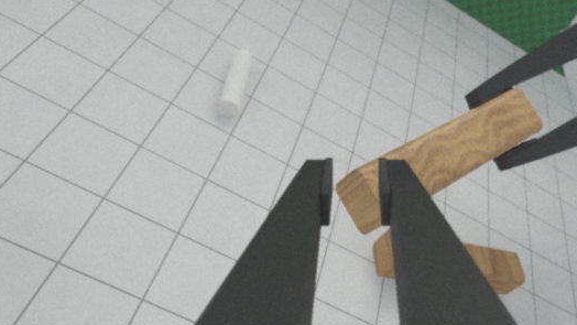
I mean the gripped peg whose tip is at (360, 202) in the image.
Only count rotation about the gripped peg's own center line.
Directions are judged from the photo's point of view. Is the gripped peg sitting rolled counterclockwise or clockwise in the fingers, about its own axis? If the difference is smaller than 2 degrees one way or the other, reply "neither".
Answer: Counterclockwise
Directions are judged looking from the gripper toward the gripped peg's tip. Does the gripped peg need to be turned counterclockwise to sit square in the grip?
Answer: Yes
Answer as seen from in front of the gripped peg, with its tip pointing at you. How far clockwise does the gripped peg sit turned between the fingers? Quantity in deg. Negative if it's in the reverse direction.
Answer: -7.9
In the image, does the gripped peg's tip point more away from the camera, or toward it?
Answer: Toward
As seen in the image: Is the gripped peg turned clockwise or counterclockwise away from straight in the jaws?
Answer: Counterclockwise
